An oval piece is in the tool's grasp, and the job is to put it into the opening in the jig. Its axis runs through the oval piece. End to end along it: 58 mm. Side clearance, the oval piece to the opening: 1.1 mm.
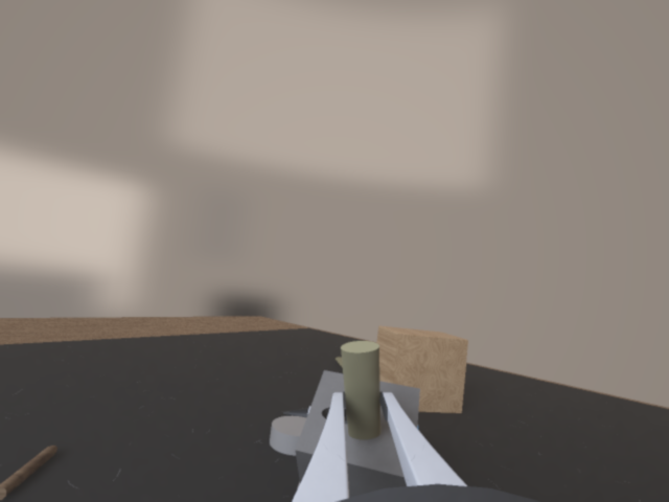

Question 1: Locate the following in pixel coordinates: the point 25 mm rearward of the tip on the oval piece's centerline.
(362, 399)
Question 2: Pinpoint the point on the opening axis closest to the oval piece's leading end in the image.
(338, 412)
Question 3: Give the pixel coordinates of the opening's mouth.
(338, 415)
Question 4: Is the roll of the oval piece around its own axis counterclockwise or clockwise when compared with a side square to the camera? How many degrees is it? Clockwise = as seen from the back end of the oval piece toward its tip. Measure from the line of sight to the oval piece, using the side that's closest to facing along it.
counterclockwise, 1 degree
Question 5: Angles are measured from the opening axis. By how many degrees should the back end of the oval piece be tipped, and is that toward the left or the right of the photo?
2°, toward the right.
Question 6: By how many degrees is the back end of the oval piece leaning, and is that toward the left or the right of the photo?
2°, toward the left.
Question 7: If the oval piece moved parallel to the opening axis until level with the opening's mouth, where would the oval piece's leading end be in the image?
(364, 436)
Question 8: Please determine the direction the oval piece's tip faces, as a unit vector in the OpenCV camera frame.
[0.07, 0.87, 0.48]
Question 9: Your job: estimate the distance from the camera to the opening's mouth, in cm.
21.3 cm
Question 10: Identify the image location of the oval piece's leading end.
(364, 433)
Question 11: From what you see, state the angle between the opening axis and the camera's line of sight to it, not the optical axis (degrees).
35 degrees
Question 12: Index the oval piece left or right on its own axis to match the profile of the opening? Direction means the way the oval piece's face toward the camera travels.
left
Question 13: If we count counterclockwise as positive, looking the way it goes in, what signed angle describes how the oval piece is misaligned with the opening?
15°
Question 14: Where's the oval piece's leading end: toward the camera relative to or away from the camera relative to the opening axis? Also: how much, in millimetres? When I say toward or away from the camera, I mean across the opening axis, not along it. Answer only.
toward, 12 mm
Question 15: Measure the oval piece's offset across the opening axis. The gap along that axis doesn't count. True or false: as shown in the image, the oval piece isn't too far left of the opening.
True
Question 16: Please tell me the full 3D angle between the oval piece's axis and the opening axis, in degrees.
3 degrees
